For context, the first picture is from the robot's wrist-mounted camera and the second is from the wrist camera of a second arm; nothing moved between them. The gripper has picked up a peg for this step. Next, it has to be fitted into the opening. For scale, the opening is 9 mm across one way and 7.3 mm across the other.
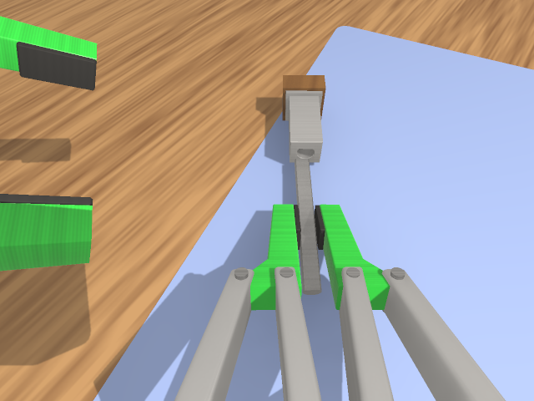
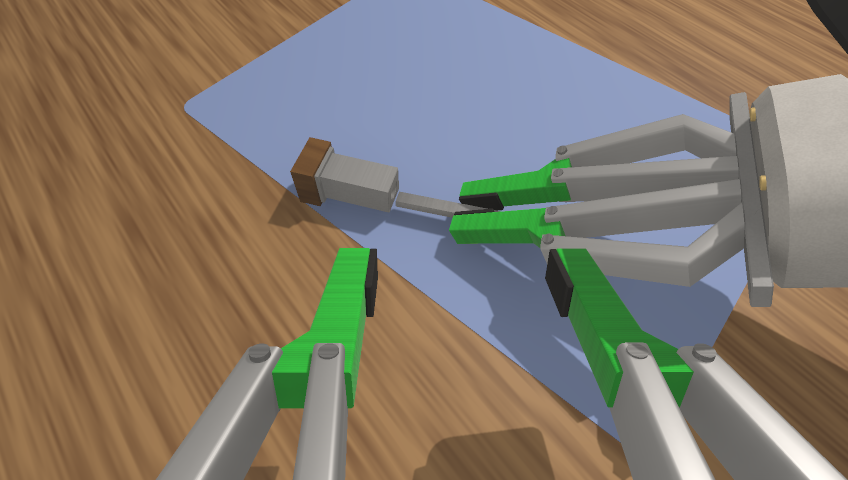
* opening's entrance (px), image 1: [305, 152]
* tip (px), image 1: [301, 161]
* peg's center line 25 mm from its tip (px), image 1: [304, 199]
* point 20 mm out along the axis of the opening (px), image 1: [307, 183]
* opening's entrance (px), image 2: [394, 190]
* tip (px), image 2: [397, 199]
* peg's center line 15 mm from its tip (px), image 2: [426, 204]
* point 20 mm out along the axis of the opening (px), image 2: [432, 199]
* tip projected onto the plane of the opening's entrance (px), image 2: [393, 197]
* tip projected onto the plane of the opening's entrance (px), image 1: [301, 157]

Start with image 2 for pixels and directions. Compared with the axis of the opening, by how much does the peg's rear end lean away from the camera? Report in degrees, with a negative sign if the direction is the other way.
0

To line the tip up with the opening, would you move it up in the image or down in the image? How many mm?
3.8 mm up

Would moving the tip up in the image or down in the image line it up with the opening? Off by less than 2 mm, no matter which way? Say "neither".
up

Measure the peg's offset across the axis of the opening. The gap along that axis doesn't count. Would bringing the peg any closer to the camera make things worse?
No

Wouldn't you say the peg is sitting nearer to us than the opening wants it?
No

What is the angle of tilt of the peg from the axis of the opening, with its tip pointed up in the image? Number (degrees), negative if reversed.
-2

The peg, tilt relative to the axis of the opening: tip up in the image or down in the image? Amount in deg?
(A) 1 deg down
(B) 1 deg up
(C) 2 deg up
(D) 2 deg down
D

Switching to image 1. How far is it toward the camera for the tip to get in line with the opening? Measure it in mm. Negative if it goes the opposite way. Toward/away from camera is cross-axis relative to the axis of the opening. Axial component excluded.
3.7

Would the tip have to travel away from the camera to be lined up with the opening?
no
